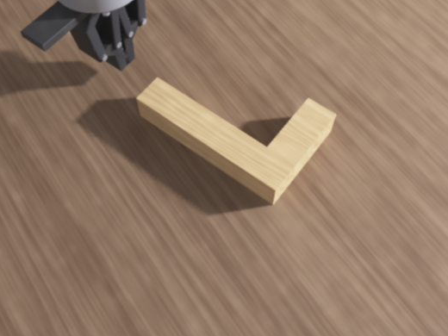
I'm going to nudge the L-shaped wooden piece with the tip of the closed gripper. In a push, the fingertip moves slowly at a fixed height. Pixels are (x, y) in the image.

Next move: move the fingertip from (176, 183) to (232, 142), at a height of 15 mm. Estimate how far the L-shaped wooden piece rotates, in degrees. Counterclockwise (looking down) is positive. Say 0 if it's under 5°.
0
